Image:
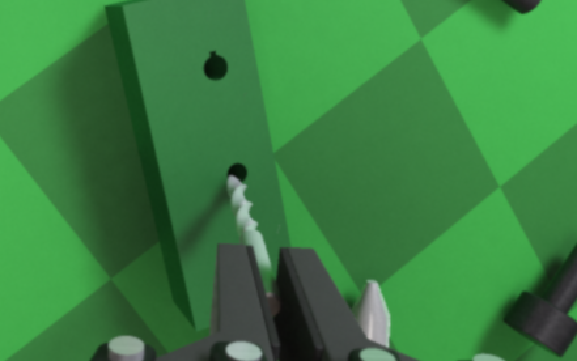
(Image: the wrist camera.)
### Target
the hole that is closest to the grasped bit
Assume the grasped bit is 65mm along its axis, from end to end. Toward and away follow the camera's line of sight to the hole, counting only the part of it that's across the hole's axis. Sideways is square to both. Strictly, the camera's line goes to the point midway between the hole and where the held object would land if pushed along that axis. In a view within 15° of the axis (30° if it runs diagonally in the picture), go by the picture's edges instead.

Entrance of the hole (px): (237, 173)
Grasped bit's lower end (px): (235, 183)
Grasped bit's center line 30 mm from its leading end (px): (247, 228)
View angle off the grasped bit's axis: 20°
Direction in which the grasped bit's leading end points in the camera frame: [-0.03, -0.29, 0.96]
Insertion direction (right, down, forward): [-0.30, -0.18, 0.94]
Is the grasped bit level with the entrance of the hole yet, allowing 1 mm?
Yes
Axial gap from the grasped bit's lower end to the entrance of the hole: 0.5 mm
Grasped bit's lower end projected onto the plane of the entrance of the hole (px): (234, 182)
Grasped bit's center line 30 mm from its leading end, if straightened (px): (284, 213)
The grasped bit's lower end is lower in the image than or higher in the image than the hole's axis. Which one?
Lower
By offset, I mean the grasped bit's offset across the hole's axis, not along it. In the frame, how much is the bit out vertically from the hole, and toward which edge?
2.3 mm, toward the bottom edge
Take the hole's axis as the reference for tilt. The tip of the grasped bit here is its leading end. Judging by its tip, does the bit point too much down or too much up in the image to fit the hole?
up
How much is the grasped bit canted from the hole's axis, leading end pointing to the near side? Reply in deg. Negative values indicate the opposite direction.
-10
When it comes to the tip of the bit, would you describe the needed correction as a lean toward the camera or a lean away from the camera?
Toward
